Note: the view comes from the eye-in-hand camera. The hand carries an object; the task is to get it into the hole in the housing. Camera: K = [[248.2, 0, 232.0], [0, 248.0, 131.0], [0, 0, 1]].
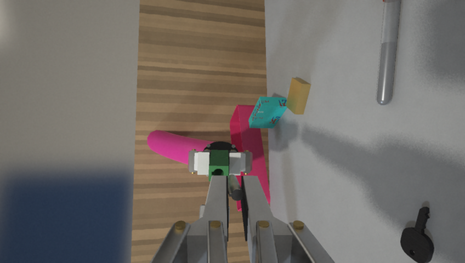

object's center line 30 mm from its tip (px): (235, 190)
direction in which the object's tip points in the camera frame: [-0.09, -0.05, 0.99]
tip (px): (231, 179)
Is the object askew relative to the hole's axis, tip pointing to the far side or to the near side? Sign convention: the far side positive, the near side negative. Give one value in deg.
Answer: 11
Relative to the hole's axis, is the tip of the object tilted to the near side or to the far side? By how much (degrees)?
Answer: far side, 11 degrees
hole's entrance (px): (218, 173)
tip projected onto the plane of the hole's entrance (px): (231, 174)
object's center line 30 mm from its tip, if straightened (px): (233, 199)
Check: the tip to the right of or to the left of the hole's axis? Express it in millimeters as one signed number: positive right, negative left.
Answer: 10
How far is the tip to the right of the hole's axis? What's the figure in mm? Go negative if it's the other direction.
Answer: 10
